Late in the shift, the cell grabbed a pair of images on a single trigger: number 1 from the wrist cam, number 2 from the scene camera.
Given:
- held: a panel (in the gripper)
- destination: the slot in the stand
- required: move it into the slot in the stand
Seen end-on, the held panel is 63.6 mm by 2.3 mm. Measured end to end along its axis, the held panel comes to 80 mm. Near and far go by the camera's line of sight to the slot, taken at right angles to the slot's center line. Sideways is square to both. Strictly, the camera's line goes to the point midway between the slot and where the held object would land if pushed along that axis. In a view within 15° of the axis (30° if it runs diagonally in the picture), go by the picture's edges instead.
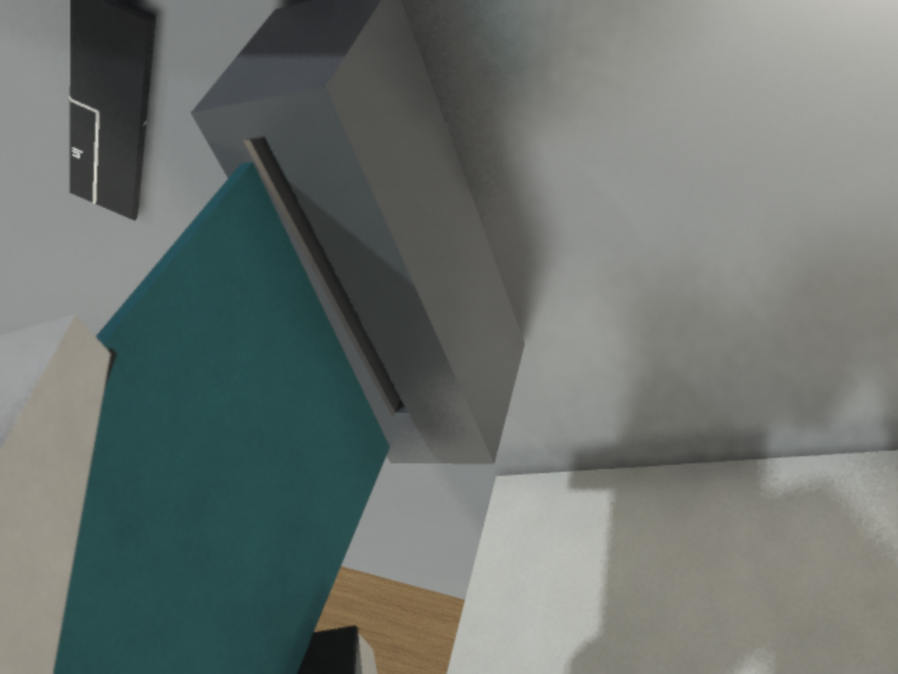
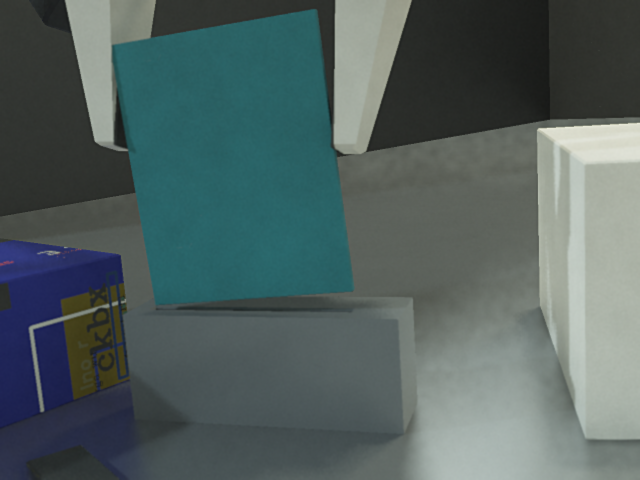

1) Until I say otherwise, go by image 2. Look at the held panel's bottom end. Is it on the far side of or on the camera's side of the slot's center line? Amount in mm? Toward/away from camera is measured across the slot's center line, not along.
camera's side, 2.7 mm
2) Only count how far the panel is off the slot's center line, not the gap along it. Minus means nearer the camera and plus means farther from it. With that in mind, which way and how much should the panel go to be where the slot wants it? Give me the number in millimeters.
+2.7 mm
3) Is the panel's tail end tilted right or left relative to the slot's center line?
left
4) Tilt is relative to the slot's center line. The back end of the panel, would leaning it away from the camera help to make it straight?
No
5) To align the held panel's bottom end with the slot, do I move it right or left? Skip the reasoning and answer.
left
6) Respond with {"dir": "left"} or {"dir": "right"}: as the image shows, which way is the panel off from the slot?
{"dir": "right"}
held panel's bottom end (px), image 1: (324, 321)
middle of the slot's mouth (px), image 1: (337, 296)
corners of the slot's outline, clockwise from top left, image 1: (248, 142), (263, 139), (407, 415), (394, 415)
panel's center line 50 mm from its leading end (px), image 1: (190, 560)
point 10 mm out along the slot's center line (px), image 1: (318, 336)
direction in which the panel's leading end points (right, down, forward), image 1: [0.27, -0.65, 0.71]
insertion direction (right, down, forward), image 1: [0.25, -0.71, 0.66]
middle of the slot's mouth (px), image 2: (249, 309)
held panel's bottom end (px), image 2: (251, 297)
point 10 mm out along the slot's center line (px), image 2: (246, 277)
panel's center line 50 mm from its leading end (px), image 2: (225, 131)
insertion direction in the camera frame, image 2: [0.07, 0.98, 0.19]
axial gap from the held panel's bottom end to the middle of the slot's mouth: 4.1 mm
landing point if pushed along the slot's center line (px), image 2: (252, 311)
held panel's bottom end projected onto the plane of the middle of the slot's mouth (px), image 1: (332, 305)
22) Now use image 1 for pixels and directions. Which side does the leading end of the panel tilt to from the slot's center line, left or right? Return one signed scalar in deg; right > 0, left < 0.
2.7
